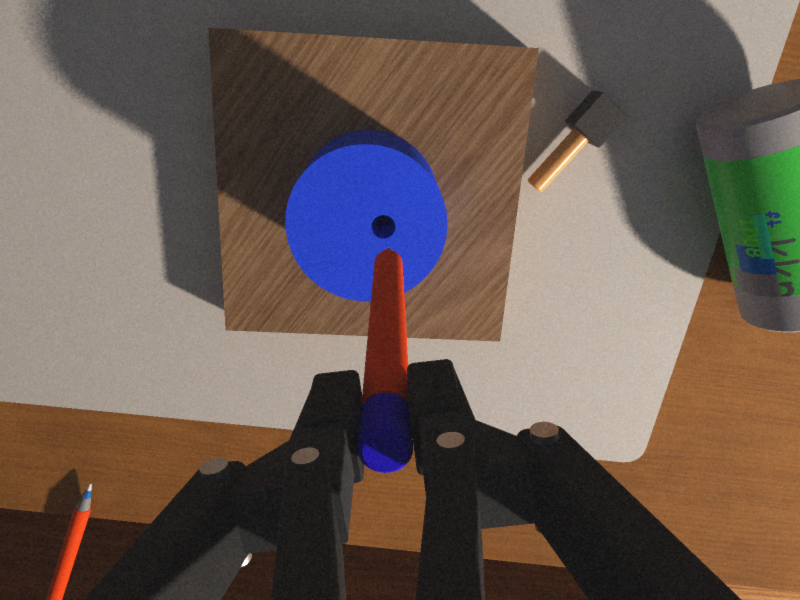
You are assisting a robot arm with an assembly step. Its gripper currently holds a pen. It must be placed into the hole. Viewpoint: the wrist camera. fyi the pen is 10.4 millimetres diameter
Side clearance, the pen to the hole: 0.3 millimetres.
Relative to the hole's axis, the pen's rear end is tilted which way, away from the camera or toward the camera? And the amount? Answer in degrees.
Toward, 2 degrees
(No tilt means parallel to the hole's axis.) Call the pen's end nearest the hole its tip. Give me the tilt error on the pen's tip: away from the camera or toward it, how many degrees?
Away from the camera, 2°
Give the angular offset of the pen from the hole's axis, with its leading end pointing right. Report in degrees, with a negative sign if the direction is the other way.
1
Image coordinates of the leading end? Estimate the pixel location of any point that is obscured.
(388,248)
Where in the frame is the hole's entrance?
(383,227)
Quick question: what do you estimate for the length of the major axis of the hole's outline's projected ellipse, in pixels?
24 px
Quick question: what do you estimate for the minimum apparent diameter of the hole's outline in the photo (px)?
23 px
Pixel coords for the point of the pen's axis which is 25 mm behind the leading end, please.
(388,266)
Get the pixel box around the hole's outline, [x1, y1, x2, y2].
[371, 215, 395, 238]
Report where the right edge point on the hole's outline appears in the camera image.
(395,226)
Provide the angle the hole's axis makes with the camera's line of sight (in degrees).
16 degrees
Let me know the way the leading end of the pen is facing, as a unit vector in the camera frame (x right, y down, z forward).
[-0.01, -0.35, 0.94]
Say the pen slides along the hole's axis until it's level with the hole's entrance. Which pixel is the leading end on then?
(388,226)
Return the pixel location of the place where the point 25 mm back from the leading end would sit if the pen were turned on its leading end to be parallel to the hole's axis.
(389,269)
